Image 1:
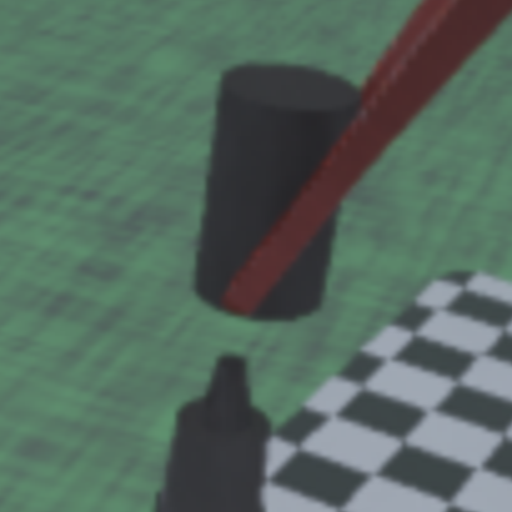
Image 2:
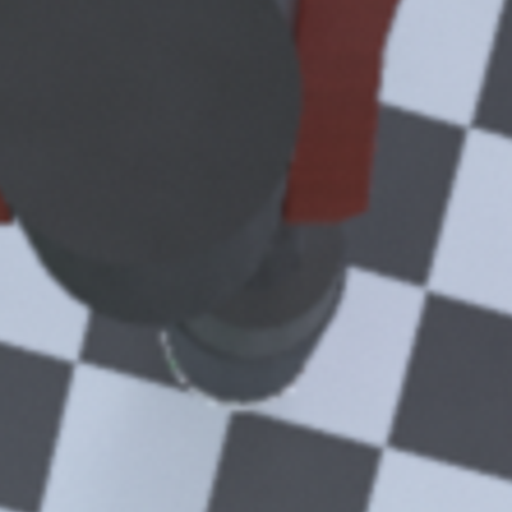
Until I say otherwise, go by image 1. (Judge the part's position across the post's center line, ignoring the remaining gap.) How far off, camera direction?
8 mm too far from the camera.
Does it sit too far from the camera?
Yes.
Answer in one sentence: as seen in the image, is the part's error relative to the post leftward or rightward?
Its error is rightward.
